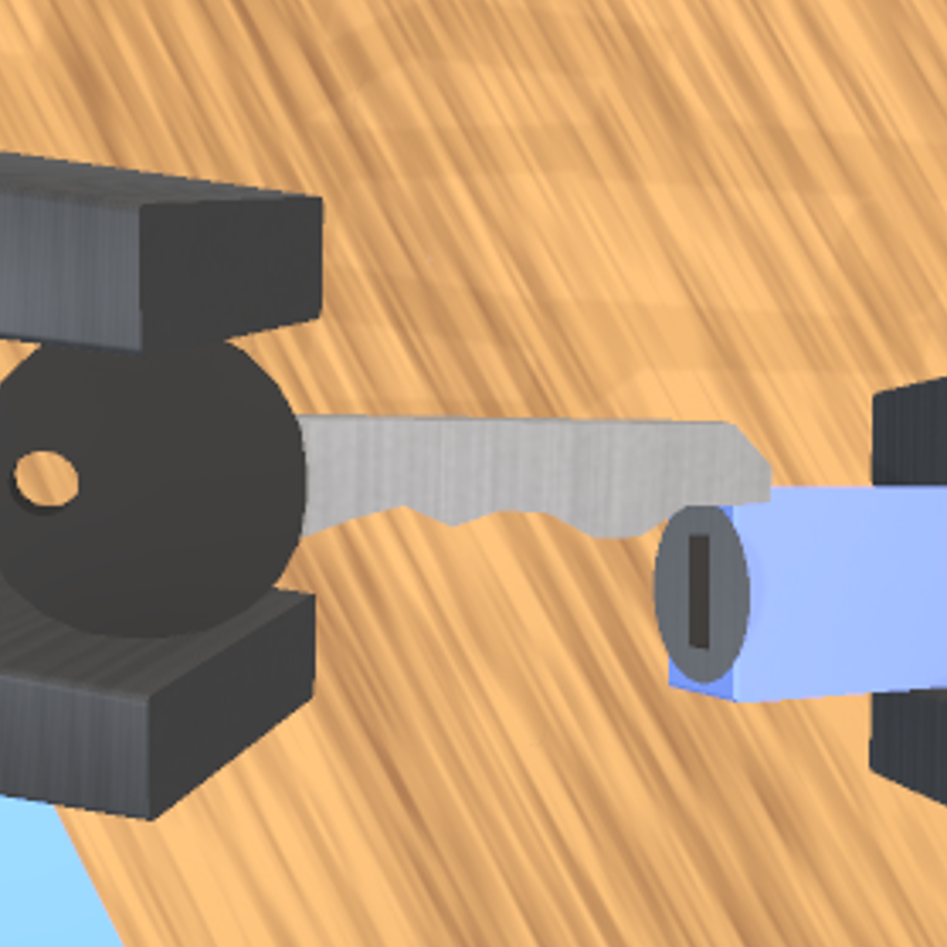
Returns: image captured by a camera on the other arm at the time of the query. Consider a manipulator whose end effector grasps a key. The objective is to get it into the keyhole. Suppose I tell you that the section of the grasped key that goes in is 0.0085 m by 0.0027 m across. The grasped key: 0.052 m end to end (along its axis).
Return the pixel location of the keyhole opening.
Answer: [699, 591]
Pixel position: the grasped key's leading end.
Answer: [763, 482]
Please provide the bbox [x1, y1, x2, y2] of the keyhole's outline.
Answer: [688, 533, 710, 650]
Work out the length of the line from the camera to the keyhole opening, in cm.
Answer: 11.0 cm
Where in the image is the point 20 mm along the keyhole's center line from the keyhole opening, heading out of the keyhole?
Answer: [462, 599]
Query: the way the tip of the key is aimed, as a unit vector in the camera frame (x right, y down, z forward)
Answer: [0.96, -0.01, 0.27]
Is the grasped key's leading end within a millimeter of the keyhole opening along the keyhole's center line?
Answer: yes
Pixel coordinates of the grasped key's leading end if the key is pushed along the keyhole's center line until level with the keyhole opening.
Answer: [769, 482]
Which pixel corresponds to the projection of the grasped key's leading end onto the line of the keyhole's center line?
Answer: [694, 591]
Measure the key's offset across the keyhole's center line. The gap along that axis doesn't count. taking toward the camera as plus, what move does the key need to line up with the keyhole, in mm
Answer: -10 mm
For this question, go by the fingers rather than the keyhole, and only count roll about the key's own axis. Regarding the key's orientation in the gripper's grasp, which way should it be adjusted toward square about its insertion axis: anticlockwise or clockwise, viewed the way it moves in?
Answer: Clockwise
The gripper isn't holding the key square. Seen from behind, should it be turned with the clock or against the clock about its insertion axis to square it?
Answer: It should be turned with the clock.
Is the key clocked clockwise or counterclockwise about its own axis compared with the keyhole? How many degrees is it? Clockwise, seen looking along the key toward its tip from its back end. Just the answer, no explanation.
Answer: clockwise, 9 degrees
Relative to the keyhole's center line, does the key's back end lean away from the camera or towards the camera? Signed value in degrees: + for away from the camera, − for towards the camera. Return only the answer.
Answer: +11
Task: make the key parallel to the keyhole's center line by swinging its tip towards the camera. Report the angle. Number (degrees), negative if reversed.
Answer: -11
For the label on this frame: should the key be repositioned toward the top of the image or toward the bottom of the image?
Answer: Bottom
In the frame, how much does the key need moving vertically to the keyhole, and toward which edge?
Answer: 8 mm, toward the bottom edge
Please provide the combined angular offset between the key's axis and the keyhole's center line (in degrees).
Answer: 11 degrees
